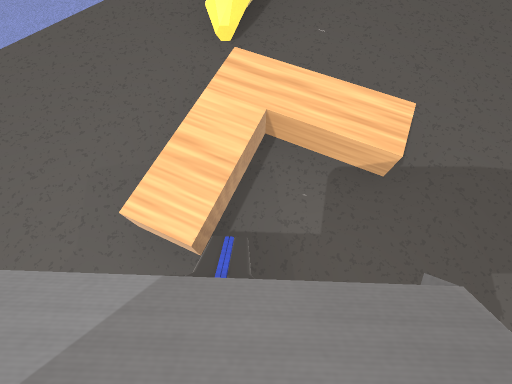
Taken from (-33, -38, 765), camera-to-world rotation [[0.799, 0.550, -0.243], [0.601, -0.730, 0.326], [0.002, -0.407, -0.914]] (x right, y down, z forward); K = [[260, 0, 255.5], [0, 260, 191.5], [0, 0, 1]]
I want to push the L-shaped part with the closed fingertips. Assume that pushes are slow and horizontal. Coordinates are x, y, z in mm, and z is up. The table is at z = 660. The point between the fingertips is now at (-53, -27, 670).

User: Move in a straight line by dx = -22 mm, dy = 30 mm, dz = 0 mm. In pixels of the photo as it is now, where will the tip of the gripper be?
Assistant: (234, 158)

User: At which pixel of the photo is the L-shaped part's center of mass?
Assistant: (265, 132)

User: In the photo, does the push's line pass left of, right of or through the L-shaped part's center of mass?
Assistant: Left of it

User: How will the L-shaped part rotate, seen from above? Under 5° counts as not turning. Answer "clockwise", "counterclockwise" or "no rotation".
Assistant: clockwise

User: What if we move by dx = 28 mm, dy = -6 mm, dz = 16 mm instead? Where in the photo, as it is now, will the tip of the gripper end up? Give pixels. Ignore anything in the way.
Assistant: (289, 315)

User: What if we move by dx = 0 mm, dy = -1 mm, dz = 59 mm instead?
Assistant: (192, 170)

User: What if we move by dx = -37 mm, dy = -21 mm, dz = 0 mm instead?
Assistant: (116, 234)

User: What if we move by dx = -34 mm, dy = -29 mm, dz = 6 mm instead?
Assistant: (95, 253)

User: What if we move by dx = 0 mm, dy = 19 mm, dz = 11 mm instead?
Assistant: (262, 198)

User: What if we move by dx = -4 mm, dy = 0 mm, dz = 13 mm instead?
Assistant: (215, 231)
